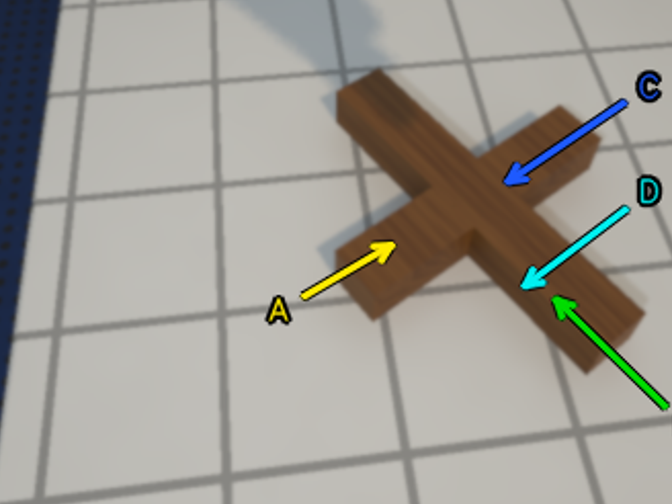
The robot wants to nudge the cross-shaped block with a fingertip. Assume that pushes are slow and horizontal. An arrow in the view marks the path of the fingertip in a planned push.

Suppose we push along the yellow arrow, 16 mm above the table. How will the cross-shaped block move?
It slides along with almost no turn.
